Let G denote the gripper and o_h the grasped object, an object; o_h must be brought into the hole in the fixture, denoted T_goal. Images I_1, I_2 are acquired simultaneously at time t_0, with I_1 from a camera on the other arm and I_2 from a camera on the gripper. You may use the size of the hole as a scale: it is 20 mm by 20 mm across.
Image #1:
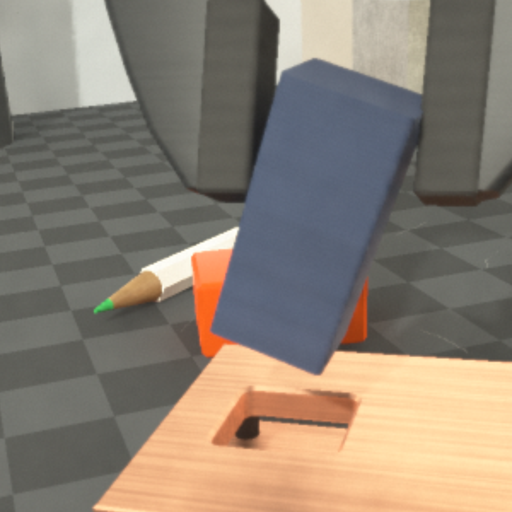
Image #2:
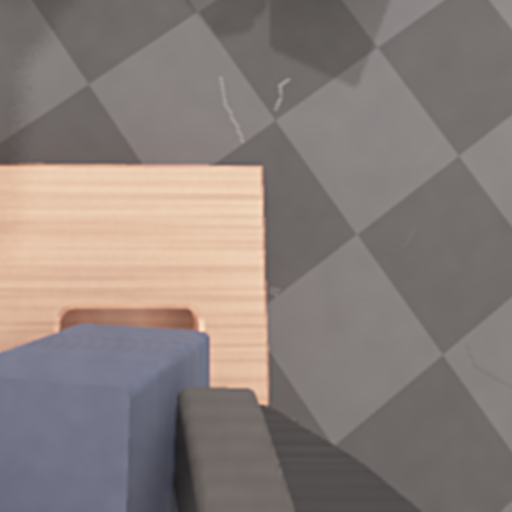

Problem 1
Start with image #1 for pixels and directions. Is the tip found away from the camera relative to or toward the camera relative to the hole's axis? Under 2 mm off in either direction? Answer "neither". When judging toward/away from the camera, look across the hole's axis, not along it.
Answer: neither
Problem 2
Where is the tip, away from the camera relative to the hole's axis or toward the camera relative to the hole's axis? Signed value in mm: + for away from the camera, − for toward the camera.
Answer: -0.3
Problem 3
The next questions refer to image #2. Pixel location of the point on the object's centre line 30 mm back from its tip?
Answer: (51, 473)
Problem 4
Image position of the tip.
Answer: (139, 403)
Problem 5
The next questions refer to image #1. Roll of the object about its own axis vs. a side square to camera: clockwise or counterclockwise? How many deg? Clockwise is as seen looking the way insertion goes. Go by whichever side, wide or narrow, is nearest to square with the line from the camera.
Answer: clockwise, 8.8°
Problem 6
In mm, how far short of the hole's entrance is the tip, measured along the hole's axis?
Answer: 14.9 mm
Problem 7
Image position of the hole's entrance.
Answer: (286, 417)
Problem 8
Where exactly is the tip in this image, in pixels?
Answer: (280, 332)
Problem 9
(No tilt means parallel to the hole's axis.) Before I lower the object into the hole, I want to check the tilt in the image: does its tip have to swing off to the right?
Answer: Yes
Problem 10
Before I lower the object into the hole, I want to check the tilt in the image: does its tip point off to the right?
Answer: No
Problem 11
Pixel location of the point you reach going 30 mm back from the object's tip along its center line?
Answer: (344, 137)
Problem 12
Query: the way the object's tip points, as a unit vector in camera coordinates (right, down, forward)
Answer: [-0.25, 0.80, 0.54]
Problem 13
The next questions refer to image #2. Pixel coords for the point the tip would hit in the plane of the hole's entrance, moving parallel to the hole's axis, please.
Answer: (131, 381)
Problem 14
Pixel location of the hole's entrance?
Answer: (129, 384)
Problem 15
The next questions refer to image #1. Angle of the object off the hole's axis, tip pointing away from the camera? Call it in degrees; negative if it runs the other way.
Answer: 4.9
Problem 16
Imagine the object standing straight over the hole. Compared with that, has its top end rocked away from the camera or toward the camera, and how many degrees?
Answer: Toward the camera, 4.9 degrees.
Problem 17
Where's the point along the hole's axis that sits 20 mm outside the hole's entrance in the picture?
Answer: (281, 299)
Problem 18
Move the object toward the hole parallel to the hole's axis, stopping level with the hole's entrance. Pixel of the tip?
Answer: (284, 418)
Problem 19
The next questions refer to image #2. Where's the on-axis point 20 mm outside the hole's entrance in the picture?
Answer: (140, 415)
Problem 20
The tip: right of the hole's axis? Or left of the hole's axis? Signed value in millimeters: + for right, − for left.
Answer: 0.2
